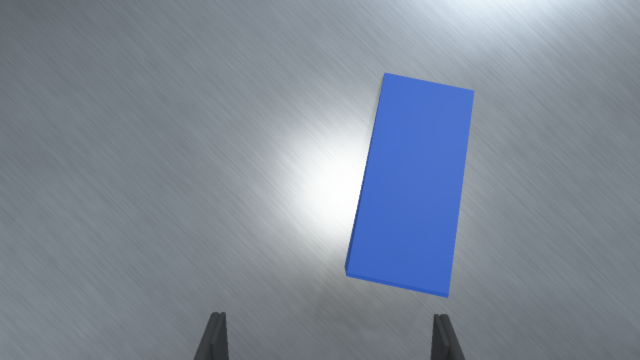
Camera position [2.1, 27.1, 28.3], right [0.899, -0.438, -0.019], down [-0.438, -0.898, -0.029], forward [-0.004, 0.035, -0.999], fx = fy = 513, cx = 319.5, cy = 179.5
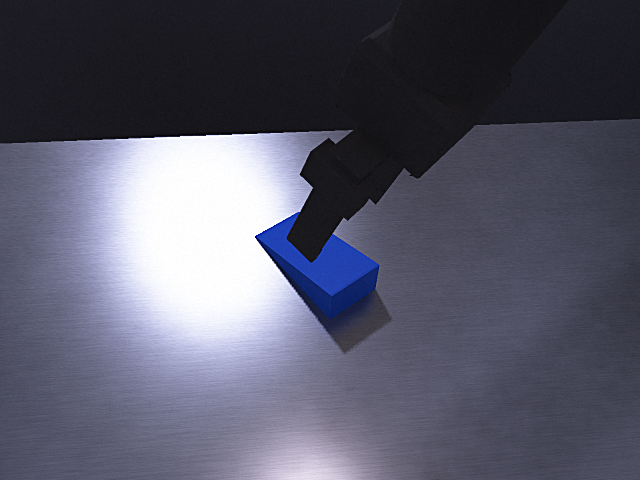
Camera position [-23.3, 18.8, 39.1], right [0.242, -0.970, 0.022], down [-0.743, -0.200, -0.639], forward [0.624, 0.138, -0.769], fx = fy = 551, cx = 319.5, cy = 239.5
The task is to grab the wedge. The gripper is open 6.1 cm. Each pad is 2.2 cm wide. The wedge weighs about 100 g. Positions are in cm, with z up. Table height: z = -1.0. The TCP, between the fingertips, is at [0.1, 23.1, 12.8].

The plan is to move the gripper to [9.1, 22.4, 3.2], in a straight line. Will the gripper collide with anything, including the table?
No
